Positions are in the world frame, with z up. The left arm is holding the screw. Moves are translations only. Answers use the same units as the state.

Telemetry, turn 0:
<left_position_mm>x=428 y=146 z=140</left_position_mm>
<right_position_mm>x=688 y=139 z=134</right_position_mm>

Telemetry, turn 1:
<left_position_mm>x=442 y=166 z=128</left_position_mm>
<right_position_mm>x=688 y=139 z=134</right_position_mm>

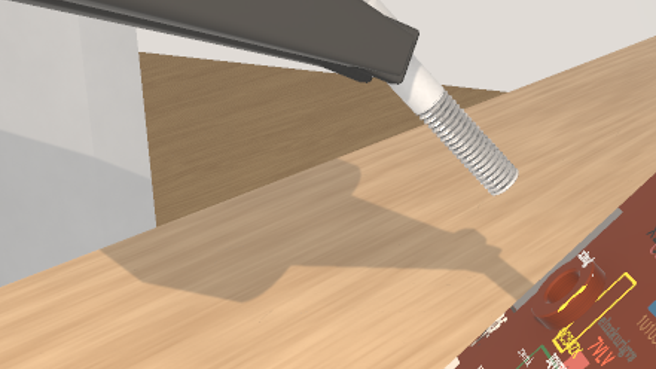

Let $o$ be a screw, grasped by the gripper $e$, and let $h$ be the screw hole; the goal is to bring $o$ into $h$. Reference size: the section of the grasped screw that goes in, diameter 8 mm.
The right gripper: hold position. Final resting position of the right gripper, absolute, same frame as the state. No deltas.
x=688 y=139 z=134
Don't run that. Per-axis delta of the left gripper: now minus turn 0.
x=14 y=20 z=-12
